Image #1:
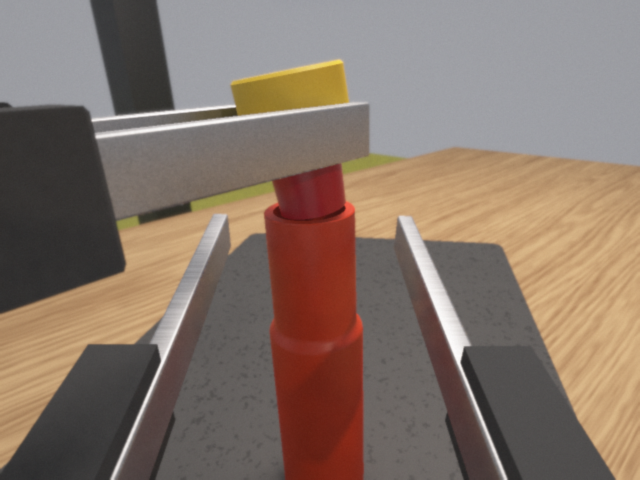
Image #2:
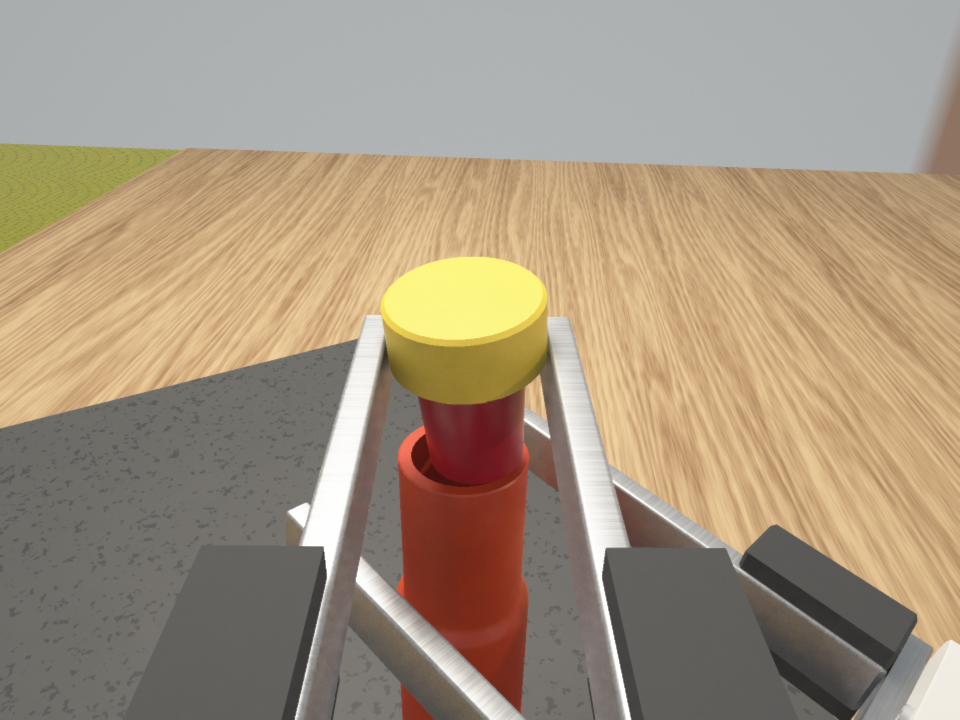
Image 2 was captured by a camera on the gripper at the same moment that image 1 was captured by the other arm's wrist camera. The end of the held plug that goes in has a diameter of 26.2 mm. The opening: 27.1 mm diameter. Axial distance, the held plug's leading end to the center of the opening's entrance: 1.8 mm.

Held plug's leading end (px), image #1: (313, 206)
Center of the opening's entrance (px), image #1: (309, 209)
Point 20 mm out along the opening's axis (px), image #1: (306, 155)
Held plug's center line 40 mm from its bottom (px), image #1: (290, 91)
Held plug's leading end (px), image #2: (476, 450)
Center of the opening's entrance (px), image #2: (463, 453)
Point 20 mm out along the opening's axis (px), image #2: (464, 387)
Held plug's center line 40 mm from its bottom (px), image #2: (465, 319)
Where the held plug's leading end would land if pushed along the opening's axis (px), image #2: (476, 456)
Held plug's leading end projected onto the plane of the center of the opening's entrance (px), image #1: (313, 211)
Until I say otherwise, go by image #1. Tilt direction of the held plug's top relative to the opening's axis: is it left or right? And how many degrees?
Left, 8 degrees
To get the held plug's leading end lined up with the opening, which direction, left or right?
Left
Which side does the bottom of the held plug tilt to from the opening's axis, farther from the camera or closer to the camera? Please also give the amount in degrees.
Farther, 1 degree
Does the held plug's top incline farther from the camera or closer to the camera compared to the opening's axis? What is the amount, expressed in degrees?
Closer, 1 degree
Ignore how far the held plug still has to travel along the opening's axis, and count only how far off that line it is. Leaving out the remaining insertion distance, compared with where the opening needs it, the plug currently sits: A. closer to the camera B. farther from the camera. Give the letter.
A
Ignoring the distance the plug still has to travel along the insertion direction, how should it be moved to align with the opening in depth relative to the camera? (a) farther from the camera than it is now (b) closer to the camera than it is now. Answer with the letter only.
a
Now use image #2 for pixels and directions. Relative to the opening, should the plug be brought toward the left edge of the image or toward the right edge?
It should be brought toward the left edge.
